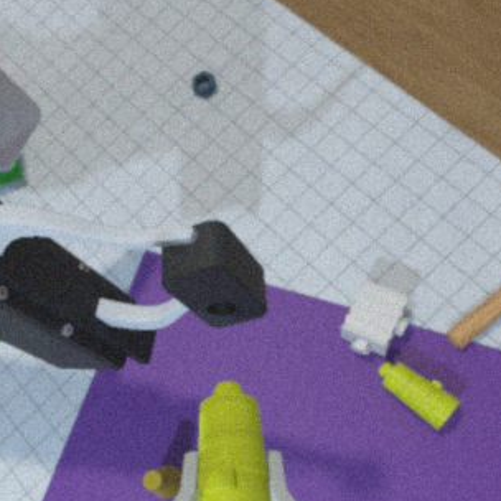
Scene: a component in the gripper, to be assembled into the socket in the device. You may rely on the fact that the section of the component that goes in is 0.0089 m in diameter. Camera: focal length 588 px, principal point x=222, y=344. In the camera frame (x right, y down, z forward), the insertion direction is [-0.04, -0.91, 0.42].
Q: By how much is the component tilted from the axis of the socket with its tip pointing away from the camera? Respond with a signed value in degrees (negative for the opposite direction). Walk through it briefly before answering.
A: If it were straight, the component would be seen about 70° from end-on
It's seen about 63° from end-on
Its back end leans 70 - 63 = 7° towards the camera, so its tip points away from the camera
Answer: 7
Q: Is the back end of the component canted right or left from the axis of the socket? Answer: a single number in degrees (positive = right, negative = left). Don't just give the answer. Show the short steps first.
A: Tip at x=228, y=386
30 mm back along its center line: x=233, y=488
If it were straight, that would be at x=233, y=491
The difference has a component of 0.7 px right
At about 3.77 px/mm, that's 0.7 / 3.77 = 0.2 mm
Its back end leans asin(0.2 / 30) = 0° that way
Answer: 0
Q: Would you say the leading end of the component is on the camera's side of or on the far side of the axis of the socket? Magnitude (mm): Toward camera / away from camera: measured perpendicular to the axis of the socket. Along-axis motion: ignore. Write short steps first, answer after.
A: Tip at x=228, y=386, socket at x=222, y=310
Gap along the axis ≈ 27.5 mm
Pushed straight in, it lands at x=223, y=302
Its miss has a component of 7.1 px towards the camera
Scale that way ≈ 1.52 px/mm
Offset = 7.1 / 1.52 = 4.7 mm
Answer: Camera's side, 4.7 mm
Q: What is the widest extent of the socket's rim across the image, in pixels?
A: 29 px
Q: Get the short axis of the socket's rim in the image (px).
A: 14 px
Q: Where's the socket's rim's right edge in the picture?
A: x=236, y=309
